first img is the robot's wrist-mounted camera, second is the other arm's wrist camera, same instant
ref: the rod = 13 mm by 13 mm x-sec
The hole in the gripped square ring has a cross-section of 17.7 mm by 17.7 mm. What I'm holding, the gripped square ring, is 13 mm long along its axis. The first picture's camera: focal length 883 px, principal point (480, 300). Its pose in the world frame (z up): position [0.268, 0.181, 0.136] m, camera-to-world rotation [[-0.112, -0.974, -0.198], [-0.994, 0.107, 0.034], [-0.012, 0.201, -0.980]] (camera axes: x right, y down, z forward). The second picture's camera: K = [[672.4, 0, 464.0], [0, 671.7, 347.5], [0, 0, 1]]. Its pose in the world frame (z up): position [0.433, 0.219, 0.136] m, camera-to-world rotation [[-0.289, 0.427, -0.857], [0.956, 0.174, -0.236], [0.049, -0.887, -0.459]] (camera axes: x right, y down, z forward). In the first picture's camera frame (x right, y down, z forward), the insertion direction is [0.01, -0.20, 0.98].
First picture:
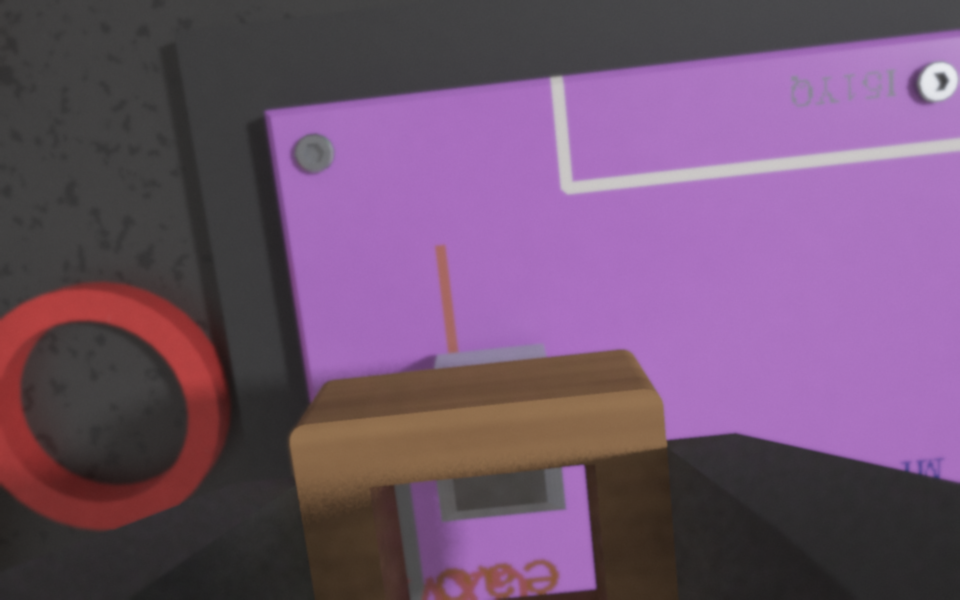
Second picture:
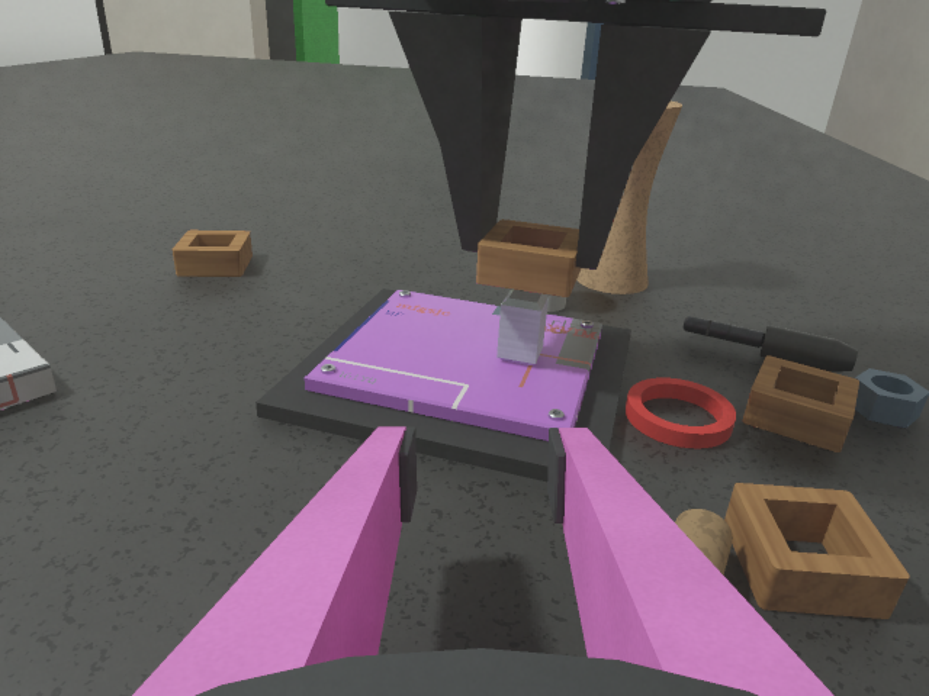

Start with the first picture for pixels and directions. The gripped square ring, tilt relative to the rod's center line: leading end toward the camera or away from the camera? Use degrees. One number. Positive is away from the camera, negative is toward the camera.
0.2
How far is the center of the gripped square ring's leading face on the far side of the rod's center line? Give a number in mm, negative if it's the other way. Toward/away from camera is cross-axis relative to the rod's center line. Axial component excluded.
2.2
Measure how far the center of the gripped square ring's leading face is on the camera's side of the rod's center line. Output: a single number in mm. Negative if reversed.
-2.2
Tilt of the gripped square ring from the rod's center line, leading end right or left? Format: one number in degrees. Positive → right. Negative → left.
-0.2
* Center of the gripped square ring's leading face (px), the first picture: (493, 511)
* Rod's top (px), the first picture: (497, 464)
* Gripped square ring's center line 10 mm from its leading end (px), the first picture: (493, 564)
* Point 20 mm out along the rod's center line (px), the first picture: (499, 562)
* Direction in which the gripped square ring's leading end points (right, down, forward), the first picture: [0.01, -0.20, 0.98]
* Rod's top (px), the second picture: (525, 295)
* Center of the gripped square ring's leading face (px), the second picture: (531, 274)
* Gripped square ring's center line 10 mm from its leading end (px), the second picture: (533, 244)
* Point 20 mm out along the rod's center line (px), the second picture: (531, 235)
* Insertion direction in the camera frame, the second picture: [-0.05, 0.89, 0.46]
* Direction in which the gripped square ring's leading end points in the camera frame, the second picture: [-0.04, 0.89, 0.46]
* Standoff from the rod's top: 6.3 mm
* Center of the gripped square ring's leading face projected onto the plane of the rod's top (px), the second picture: (529, 293)
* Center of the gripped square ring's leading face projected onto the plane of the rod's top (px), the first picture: (493, 484)
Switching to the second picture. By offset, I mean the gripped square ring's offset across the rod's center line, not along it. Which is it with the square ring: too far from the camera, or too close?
Too far from the camera, 2.0 mm.
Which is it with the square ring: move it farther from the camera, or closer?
Move it closer to the camera, 2.0 mm.
